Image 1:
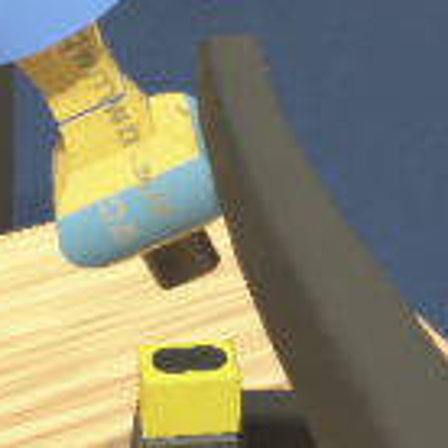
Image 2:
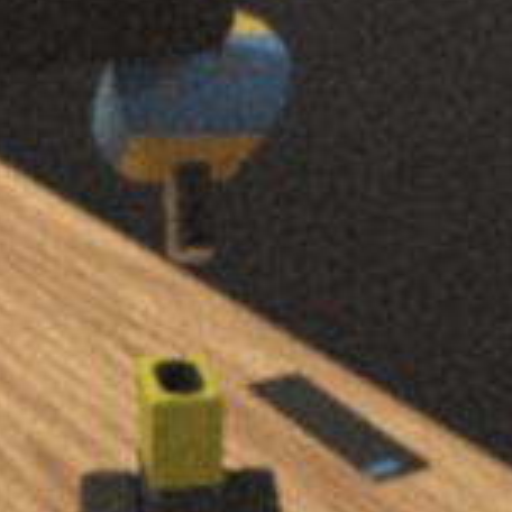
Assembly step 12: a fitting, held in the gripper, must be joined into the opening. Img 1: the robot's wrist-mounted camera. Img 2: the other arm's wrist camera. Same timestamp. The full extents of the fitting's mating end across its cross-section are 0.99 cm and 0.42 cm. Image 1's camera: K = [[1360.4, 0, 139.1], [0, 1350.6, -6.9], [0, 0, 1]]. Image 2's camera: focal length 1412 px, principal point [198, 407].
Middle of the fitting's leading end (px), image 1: [189, 272]
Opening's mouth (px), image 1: [189, 359]
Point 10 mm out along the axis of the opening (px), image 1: [190, 304]
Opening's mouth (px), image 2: [178, 376]
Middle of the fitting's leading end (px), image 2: [191, 255]
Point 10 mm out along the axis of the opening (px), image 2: [177, 294]
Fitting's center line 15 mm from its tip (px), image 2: [186, 122]
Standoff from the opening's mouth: 15 mm
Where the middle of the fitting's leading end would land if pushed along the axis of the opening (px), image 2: [191, 375]
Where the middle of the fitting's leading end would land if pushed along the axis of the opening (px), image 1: [187, 351]

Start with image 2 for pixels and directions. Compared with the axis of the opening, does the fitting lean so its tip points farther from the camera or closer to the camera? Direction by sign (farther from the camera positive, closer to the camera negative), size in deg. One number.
-25.2

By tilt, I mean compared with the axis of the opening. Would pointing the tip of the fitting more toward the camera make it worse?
Yes

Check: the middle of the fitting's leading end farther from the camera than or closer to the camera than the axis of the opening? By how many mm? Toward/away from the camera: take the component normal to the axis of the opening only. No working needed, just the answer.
0 mm

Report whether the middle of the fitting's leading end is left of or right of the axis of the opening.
Right

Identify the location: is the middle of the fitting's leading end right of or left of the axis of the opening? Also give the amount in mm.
2 mm right

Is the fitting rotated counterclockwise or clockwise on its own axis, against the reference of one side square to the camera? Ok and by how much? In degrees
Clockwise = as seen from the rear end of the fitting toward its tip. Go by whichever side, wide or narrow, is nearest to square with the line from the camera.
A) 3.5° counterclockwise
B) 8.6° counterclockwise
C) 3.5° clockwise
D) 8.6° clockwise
B

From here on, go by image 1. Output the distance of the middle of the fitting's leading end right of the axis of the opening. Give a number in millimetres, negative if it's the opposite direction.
0
